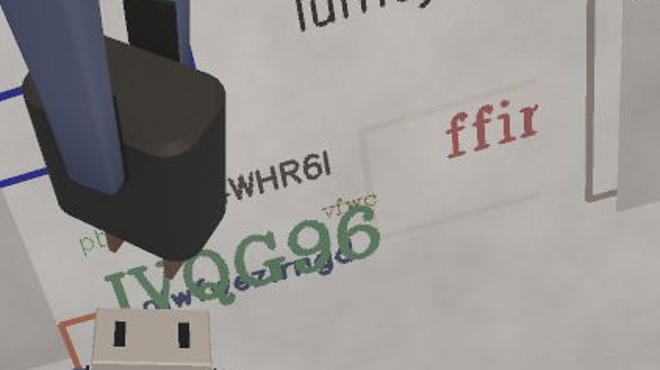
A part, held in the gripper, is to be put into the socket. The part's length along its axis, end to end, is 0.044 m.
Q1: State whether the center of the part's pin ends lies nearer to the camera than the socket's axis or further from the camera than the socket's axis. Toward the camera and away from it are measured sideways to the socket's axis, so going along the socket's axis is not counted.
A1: further
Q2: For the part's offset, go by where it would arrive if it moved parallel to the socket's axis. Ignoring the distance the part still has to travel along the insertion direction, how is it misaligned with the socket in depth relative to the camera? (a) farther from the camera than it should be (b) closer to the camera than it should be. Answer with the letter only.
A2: a
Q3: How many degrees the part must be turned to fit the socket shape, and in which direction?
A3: 31° counterclockwise
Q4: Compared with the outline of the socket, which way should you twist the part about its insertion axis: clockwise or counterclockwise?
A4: Twist it counterclockwise.
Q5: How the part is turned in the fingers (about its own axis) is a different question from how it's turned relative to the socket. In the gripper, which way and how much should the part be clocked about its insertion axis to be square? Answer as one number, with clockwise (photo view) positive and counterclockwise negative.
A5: -5°
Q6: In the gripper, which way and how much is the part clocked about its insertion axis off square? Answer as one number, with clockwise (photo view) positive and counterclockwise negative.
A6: 5°
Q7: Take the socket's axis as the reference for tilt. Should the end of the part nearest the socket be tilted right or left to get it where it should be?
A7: left
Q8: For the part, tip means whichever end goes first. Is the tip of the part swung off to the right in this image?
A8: Yes.
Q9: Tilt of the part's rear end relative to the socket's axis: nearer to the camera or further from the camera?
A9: nearer
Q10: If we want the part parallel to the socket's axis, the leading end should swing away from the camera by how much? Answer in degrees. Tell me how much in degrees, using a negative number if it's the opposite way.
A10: -17
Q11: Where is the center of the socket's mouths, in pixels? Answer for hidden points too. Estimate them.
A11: [152, 334]
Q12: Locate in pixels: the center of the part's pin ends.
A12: [148, 253]
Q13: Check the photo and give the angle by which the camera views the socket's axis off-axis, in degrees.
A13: 44
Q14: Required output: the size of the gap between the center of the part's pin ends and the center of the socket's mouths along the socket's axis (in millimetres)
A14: 13.9
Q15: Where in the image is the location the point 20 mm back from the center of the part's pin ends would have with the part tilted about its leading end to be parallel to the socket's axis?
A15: [150, 165]
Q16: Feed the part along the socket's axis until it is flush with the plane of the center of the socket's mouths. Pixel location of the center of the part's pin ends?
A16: [147, 305]
